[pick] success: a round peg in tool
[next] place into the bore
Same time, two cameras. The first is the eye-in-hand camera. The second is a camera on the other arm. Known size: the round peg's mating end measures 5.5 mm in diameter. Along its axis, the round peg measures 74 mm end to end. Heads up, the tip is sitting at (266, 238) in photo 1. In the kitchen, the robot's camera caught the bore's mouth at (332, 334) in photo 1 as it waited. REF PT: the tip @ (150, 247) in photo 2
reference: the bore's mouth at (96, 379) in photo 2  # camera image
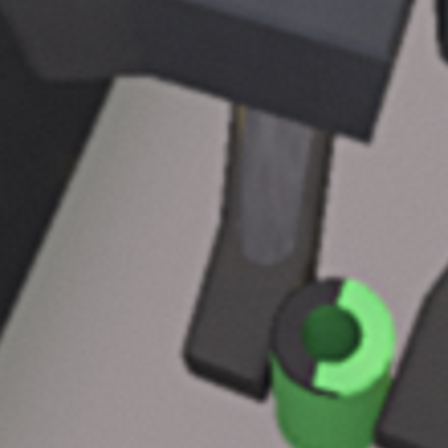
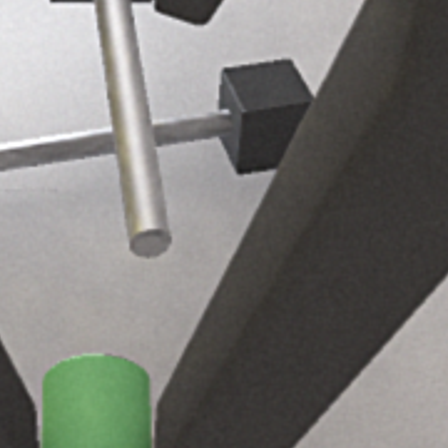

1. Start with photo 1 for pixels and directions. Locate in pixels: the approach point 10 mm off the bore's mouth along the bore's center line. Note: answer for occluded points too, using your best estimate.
(333, 299)
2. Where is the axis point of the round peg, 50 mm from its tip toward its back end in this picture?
(287, 45)
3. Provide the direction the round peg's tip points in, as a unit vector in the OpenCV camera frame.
[-0.06, 0.44, 0.90]
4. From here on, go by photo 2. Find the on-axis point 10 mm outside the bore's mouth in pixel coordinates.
(96, 309)
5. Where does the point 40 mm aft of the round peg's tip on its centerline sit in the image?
(117, 36)
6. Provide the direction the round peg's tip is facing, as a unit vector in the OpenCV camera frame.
[0.09, 0.86, -0.50]
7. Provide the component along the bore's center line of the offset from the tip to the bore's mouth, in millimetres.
19.4 mm
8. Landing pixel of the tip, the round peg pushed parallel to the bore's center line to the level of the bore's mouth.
(154, 379)
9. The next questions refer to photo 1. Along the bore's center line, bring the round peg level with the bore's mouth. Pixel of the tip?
(270, 311)
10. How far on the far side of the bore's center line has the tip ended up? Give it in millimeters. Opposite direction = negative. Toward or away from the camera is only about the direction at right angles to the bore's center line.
+2.7
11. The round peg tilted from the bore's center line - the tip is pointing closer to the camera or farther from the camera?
Farther
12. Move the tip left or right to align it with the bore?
Right
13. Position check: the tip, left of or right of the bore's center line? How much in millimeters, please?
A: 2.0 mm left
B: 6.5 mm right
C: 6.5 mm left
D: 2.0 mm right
C
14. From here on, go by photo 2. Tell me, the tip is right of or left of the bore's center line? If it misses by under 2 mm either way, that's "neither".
Right
